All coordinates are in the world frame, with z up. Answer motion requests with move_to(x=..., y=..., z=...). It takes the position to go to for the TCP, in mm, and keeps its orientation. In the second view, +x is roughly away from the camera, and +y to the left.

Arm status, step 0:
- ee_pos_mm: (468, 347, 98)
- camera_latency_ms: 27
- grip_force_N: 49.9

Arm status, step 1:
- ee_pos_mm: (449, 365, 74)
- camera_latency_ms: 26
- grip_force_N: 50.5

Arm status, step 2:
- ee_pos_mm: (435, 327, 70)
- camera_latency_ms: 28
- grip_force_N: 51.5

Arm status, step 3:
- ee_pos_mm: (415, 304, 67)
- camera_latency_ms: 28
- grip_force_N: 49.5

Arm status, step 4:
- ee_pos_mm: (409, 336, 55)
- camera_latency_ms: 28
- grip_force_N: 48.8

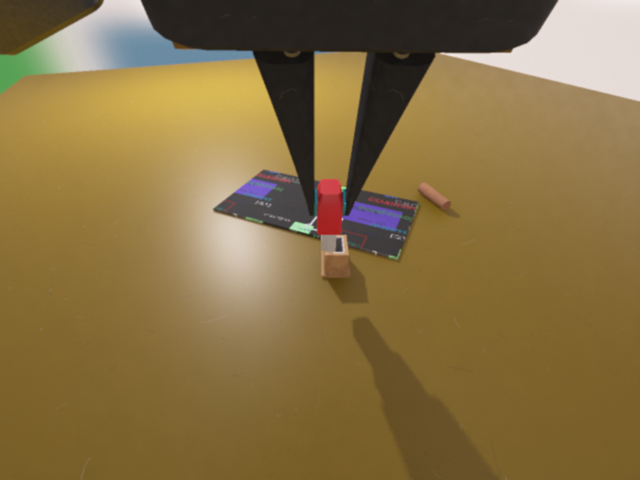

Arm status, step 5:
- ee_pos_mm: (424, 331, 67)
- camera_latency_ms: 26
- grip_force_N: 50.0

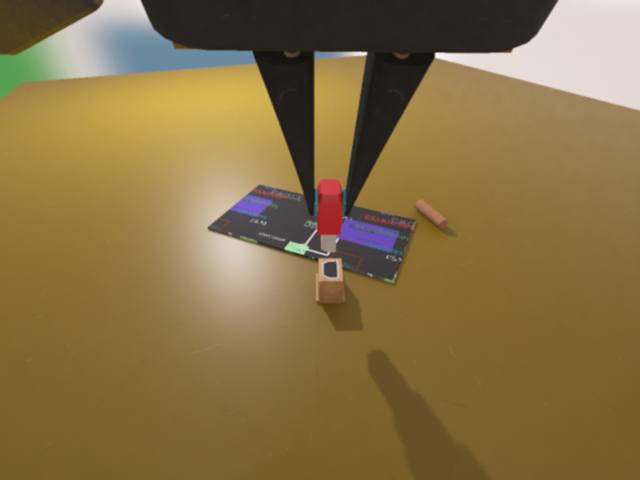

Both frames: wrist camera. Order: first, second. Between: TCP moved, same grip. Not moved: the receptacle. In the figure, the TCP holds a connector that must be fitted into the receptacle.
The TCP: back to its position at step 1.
move_to(x=449, y=365, z=74)

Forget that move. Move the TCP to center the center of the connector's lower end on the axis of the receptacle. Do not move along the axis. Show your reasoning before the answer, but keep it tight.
Now at (424, 331, 67)
Move by (0, -2, 0)
x: 424 + 0 = 424
y: 331 - 2 = 329
z: 67 + 0 = 67
Answer: move_to(x=424, y=329, z=67)
